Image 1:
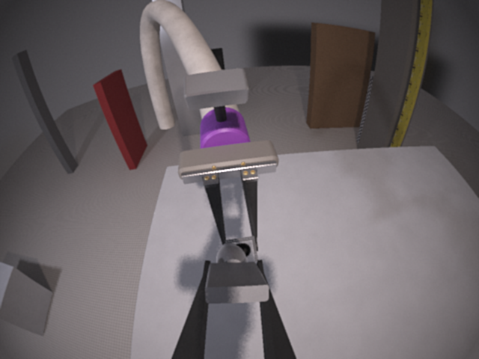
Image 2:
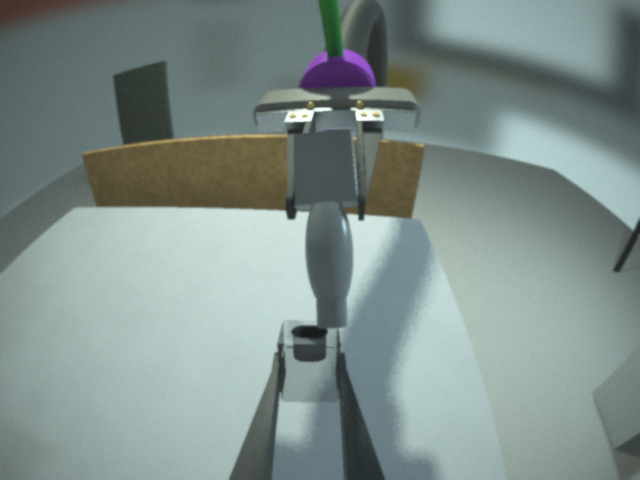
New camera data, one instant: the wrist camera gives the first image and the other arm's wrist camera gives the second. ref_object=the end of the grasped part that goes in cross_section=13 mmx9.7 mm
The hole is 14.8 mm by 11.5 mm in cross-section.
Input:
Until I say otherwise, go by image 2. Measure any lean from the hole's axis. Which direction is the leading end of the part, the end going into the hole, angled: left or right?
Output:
right
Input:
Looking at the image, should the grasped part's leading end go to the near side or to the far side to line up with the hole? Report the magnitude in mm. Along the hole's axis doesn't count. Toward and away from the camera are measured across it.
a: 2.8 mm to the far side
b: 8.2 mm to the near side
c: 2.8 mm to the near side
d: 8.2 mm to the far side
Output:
a
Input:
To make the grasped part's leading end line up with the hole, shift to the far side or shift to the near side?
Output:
Far side
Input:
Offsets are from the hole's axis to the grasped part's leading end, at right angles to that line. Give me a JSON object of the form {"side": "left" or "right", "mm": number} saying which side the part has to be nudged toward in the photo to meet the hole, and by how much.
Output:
{"side": "left", "mm": 9.7}
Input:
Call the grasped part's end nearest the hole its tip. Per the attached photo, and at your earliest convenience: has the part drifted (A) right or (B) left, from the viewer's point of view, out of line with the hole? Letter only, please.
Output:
A
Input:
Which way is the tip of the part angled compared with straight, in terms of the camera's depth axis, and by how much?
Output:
Toward the camera, 18°
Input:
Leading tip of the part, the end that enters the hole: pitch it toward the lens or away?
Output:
Away
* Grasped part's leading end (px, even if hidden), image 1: (229, 248)
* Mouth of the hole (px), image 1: (241, 250)
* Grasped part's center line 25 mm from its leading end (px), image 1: (230, 256)
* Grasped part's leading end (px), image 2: (332, 326)
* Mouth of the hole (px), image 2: (309, 331)
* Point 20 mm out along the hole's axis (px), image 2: (309, 287)
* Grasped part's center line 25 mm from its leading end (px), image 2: (329, 267)
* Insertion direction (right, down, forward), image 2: [0.00, 0.98, 0.18]
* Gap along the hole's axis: 3.8 mm
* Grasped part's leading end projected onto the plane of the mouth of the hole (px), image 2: (332, 334)
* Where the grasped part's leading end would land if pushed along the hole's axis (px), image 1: (229, 248)
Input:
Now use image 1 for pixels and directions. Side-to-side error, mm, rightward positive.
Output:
-10.0 mm
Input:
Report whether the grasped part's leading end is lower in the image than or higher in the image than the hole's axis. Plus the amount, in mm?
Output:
1.6 mm higher
